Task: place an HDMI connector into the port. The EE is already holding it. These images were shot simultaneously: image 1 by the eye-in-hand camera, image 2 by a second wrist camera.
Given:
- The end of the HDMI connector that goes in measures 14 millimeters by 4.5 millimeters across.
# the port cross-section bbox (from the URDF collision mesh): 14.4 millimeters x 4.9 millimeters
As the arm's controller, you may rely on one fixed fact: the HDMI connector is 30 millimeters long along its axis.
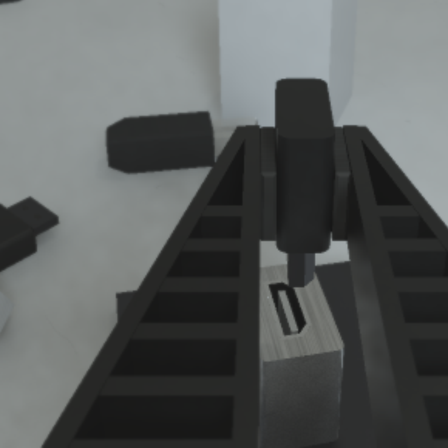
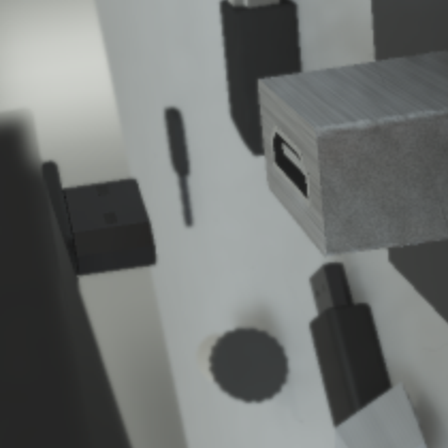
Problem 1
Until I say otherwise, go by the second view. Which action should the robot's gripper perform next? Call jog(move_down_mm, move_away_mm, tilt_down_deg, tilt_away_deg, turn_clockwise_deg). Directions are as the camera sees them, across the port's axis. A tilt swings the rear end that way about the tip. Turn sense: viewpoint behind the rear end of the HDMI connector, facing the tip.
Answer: jog(-3.8, 8.7, 0, 0, -12)
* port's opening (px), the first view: (288, 307)
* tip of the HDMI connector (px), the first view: (299, 260)
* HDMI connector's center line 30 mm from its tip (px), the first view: (303, 108)
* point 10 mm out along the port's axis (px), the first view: (288, 267)
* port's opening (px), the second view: (289, 161)
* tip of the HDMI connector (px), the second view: (145, 214)
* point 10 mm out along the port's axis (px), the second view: (208, 173)
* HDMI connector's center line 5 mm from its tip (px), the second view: (102, 220)
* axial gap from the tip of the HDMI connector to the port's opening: 19.4 mm
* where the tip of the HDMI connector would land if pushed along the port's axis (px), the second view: (313, 190)
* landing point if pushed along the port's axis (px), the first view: (297, 343)

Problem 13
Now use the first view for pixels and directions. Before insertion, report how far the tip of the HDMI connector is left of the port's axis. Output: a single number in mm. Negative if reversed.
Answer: -2.0

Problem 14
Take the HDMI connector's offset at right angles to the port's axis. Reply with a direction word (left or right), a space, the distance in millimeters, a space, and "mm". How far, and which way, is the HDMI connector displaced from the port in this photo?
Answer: right 2.0 mm
